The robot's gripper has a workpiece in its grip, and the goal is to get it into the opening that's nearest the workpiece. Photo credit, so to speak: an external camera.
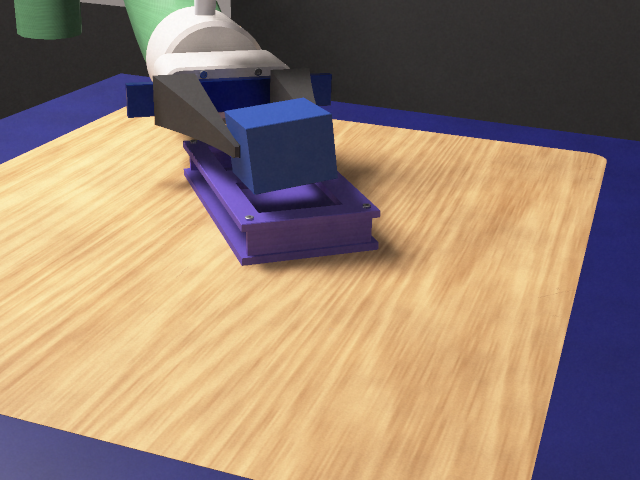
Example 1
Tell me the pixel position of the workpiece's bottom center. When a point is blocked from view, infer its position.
(283, 175)

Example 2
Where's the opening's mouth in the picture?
(287, 193)

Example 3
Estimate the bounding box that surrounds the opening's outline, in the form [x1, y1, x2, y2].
[235, 175, 343, 213]

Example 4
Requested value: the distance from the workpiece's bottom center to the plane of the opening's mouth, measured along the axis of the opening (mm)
10.1 mm

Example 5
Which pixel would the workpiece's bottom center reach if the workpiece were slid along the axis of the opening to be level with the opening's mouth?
(283, 193)

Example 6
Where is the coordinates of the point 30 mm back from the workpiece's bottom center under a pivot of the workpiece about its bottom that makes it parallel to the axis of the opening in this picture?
(284, 120)

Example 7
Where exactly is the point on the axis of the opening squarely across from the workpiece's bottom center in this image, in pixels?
(288, 175)

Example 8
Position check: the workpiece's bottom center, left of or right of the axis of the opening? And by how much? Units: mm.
Left, 2.2 mm

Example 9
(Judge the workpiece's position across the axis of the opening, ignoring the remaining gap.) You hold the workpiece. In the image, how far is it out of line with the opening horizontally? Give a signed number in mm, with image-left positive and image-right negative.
+2.2 mm

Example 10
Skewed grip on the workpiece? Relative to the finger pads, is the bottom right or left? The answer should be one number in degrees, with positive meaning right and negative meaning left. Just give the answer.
6

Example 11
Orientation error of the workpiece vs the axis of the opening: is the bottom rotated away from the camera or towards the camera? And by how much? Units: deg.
Towards, 2°

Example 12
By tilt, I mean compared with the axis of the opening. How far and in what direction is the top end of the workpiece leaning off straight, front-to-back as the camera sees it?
2° away from the camera

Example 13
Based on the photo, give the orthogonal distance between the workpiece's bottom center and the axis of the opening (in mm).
2.3 mm
